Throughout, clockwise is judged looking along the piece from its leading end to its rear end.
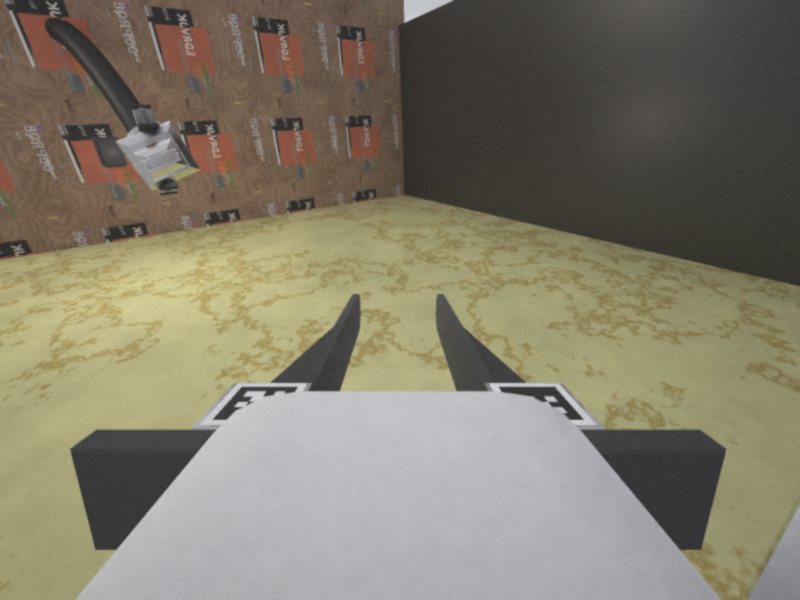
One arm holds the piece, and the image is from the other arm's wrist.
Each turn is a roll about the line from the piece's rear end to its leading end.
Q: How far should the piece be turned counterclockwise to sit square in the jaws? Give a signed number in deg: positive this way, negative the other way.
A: -17.9
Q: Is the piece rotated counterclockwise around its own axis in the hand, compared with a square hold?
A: Yes
